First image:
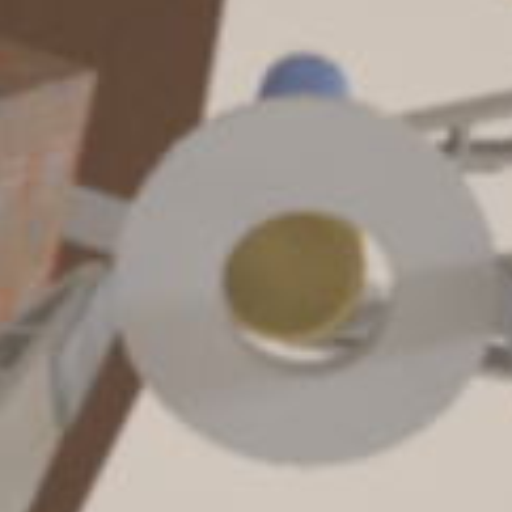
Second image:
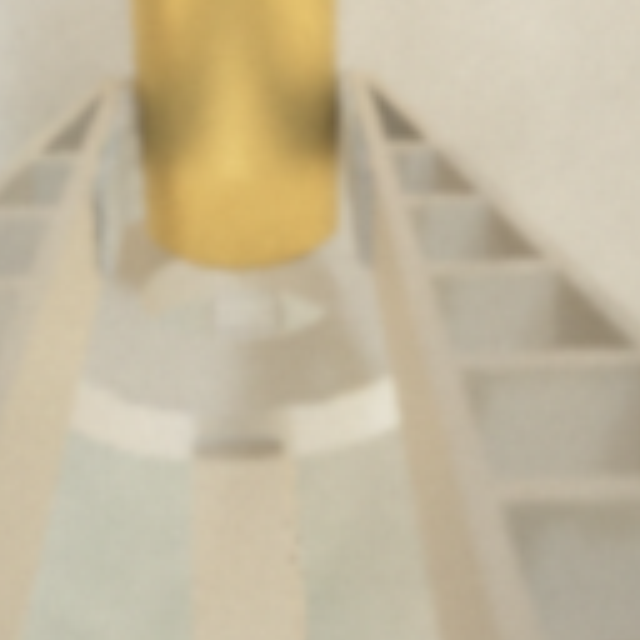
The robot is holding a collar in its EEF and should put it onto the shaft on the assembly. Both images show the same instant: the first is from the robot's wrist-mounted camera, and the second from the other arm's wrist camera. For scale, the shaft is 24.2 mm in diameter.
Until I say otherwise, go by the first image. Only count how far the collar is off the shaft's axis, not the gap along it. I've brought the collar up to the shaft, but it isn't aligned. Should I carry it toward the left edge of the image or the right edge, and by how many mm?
The left edge, 3 mm
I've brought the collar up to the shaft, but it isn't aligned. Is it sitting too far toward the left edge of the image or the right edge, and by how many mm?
The right edge, 3 mm
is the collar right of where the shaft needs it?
yes
